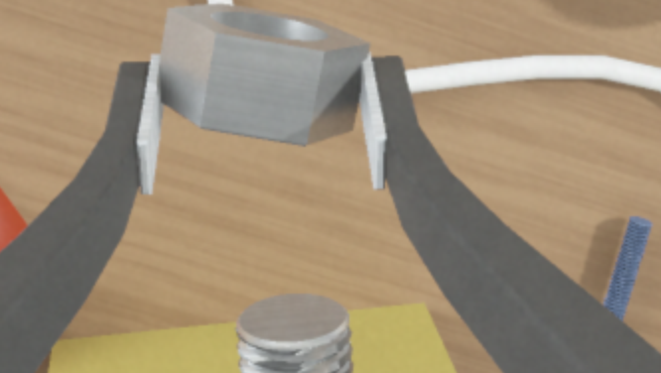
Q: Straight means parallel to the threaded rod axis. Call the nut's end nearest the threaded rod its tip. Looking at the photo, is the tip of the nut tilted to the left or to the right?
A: To the left.
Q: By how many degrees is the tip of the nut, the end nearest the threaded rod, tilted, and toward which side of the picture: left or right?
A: 14° to the left
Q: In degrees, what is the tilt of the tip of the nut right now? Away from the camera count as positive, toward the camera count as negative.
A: -4°
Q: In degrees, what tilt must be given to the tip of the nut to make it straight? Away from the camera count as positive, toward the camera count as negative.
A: +4°
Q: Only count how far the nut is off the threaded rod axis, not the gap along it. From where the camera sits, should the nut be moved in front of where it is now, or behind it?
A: in front
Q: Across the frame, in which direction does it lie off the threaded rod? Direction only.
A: left
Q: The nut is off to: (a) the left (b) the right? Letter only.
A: a
